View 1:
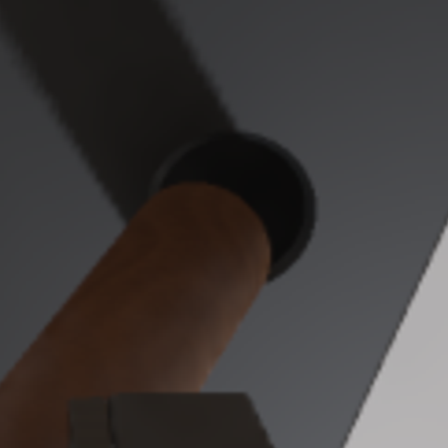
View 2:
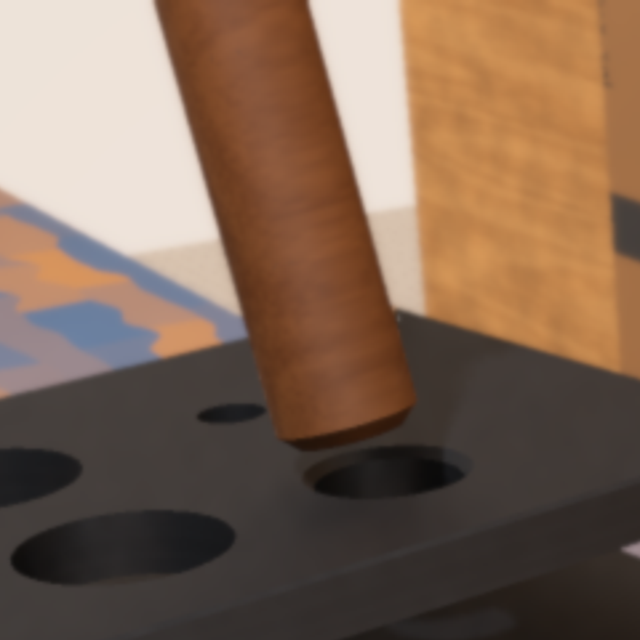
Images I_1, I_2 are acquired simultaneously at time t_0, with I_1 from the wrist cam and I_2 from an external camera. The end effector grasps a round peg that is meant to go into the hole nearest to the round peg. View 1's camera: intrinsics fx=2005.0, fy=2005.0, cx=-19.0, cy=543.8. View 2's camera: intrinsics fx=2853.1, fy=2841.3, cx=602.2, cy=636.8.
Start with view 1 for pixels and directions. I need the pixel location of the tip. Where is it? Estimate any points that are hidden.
(203, 245)
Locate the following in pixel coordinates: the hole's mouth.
(230, 212)
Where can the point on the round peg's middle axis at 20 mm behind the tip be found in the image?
(133, 344)
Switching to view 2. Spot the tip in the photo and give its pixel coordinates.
(351, 435)
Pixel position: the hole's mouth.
(387, 471)
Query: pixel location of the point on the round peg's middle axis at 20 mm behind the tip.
(283, 191)
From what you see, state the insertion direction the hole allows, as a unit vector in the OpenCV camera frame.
[0.06, 0.93, 0.36]
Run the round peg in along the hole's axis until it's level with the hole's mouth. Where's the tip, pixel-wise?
(355, 473)
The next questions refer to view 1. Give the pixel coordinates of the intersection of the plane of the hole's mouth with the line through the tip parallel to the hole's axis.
(204, 230)
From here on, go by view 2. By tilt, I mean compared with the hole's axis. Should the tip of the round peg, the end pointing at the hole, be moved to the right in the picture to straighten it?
No
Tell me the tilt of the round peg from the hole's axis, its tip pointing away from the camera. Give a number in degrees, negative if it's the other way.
-9
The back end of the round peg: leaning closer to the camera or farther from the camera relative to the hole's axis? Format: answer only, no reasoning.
farther
